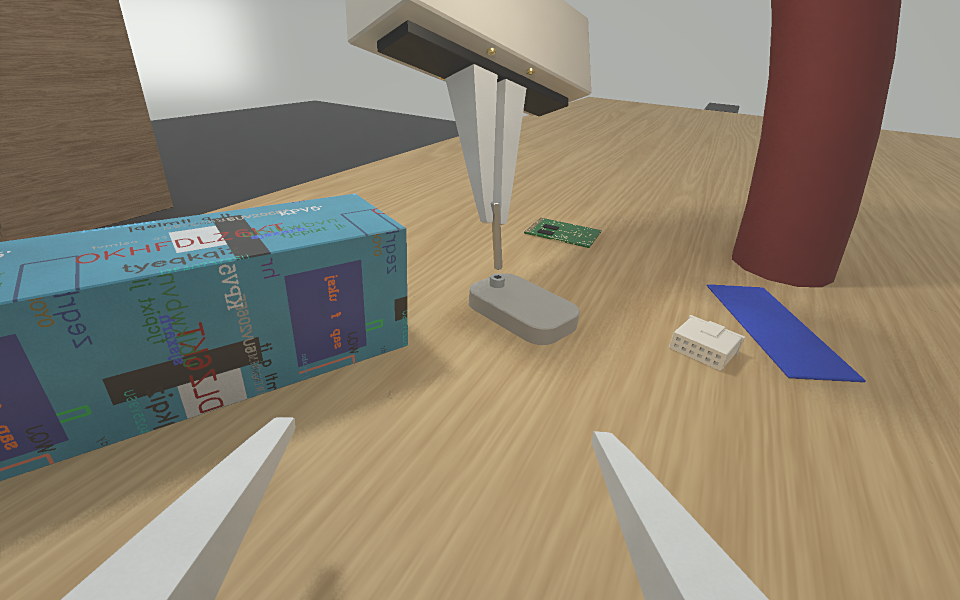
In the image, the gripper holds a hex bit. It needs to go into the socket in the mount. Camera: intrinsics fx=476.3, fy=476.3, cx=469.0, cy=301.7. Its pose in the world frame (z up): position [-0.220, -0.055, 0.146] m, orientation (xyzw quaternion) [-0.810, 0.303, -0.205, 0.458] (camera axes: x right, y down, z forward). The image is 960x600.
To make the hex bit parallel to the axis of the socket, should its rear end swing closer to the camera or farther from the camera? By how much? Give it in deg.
farther, 3°
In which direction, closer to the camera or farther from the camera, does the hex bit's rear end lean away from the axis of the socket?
closer
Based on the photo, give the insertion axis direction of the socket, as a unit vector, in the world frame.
[0.00, 0.00, -1.00]
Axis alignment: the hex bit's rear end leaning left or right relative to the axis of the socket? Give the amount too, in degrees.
left, 7°
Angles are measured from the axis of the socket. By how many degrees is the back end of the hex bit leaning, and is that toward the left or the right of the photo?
7°, toward the left.
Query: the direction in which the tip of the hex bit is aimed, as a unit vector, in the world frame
[0.12, -0.06, -0.99]
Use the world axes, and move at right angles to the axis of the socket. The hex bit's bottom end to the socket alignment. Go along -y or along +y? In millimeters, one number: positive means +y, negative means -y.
0.1
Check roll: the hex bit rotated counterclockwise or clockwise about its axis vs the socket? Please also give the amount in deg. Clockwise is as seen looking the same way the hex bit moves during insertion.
Unclear from this view: probably between 47° clockwise and 8° counterclockwise. I'd look again from closer, or from another side.
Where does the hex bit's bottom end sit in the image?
[498, 268]
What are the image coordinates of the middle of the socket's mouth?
[497, 276]
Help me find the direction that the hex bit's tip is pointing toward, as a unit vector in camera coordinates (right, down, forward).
[0.08, 0.85, 0.53]
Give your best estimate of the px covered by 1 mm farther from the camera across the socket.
0.7
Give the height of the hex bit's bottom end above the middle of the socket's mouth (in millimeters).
5.9 mm
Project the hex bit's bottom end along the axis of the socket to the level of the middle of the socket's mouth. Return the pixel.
[497, 277]
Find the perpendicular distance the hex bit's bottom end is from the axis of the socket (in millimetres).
0.1 mm
